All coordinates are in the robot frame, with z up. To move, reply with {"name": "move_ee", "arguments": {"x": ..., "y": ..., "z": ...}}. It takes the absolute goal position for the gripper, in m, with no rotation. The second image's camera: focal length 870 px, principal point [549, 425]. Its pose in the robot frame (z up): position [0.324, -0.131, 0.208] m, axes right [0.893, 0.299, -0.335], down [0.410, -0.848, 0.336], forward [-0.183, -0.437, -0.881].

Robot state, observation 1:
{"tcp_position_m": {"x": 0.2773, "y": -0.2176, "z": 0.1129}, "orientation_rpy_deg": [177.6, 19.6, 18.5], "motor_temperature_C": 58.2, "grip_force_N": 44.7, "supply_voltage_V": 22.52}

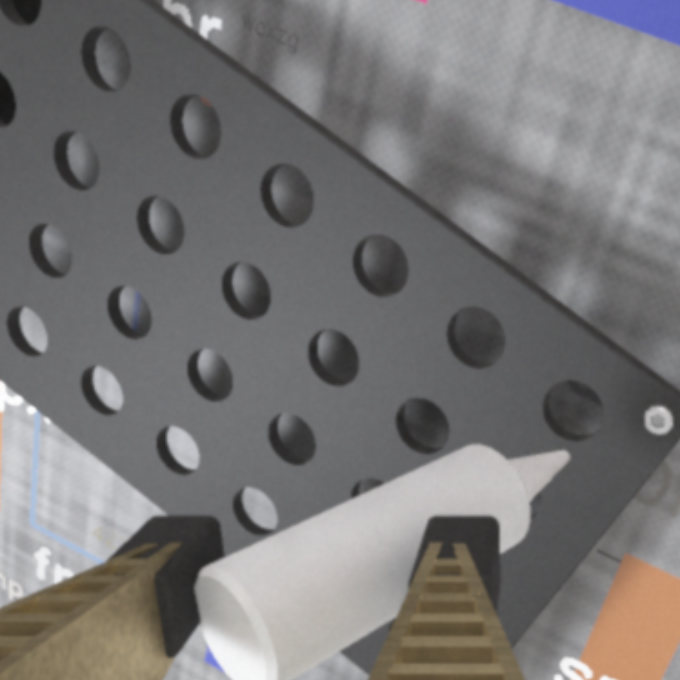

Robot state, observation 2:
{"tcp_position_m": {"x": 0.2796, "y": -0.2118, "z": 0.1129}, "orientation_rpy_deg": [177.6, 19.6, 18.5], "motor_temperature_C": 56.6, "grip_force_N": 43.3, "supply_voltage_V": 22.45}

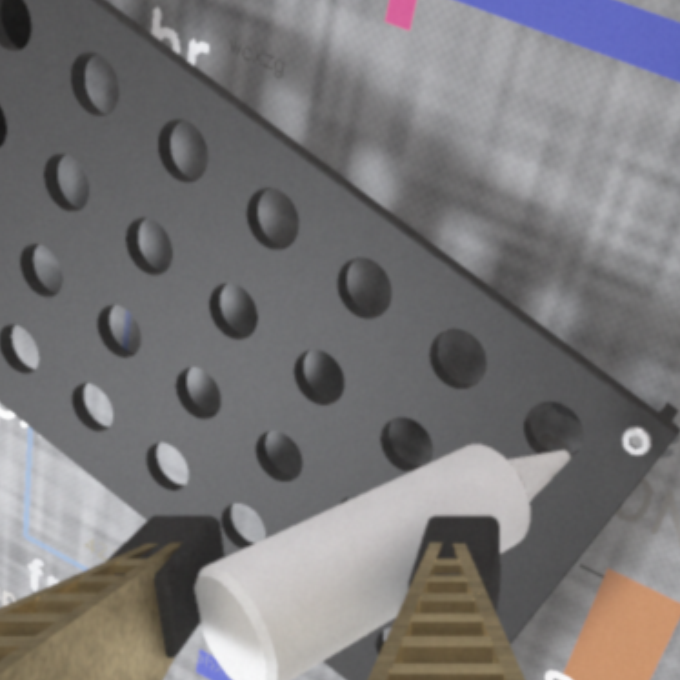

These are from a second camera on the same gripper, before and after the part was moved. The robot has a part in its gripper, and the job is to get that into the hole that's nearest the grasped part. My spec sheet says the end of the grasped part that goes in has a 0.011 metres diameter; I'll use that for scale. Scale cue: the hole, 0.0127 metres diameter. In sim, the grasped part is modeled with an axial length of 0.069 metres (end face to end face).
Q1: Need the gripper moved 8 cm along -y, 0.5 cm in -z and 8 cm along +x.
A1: {"name": "move_ee", "arguments": {"x": 0.3596, "y": -0.2918, "z": 0.1079}}
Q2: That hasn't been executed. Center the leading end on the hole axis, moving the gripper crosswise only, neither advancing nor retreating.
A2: {"name": "move_ee", "arguments": {"x": 0.2737, "y": -0.2138, "z": 0.1129}}
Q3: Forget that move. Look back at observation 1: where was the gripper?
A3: {"x": 0.2773, "y": -0.2176, "z": 0.1129}
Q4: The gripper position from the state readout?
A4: {"x": 0.2796, "y": -0.2118, "z": 0.1129}
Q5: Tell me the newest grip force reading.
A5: 43.3 N
